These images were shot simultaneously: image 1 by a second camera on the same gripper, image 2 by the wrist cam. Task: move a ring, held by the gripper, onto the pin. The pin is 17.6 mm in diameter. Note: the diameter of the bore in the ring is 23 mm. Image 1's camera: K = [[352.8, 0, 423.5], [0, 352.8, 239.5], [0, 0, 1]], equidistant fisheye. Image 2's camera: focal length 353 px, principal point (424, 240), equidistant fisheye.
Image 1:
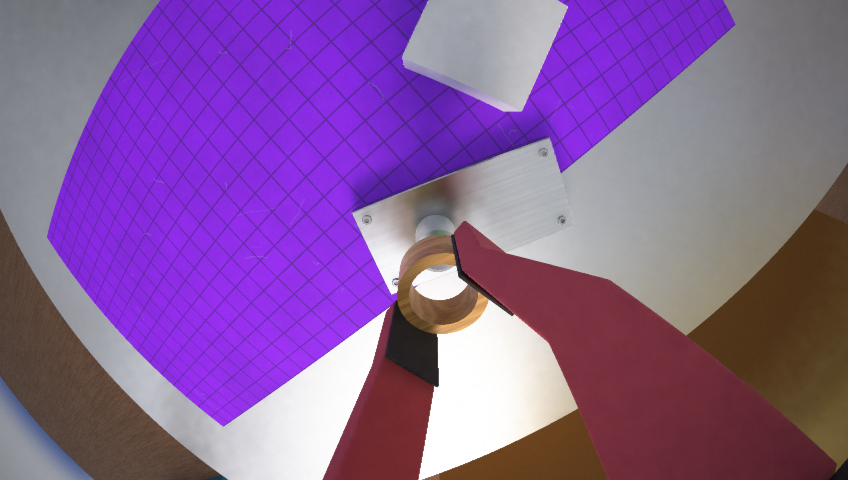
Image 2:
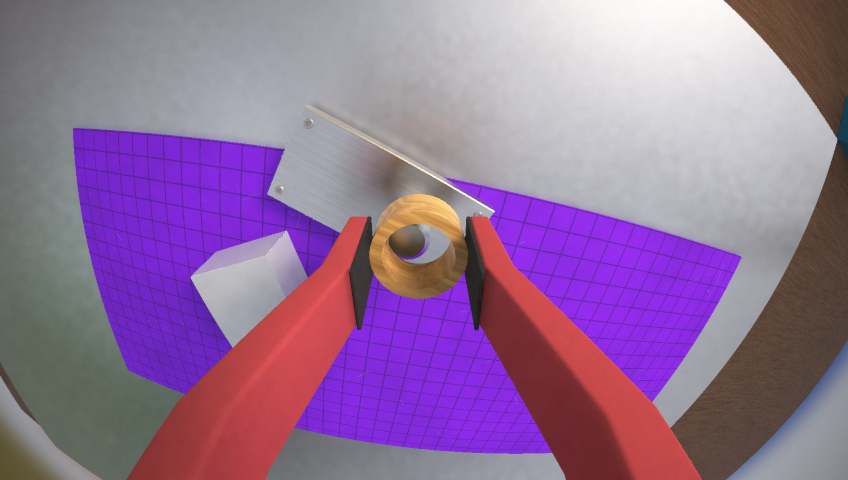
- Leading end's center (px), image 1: (440, 273)
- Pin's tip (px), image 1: (438, 253)
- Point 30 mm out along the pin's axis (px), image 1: (444, 292)
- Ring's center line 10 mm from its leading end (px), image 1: (442, 285)
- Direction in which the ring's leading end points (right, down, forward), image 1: [-0.02, -0.35, 0.94]
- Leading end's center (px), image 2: (419, 235)
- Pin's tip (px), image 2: (406, 241)
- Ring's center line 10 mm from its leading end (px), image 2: (418, 247)
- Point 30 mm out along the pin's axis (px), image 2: (402, 284)
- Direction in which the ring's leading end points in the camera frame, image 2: [0.00, -0.42, 0.91]
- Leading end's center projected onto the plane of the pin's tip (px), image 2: (419, 230)
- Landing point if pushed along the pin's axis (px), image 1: (439, 268)
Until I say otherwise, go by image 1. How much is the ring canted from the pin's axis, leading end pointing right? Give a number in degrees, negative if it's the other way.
0
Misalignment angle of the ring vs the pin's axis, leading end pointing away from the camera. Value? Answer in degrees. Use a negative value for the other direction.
0
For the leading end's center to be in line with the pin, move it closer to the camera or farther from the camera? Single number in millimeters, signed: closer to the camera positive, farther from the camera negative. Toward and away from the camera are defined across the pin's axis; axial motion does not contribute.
+6.3
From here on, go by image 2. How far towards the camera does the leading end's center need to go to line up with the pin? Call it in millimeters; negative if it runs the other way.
-4.6
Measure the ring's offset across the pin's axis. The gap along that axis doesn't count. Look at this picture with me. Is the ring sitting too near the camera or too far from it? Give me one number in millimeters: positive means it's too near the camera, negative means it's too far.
+4.6 mm
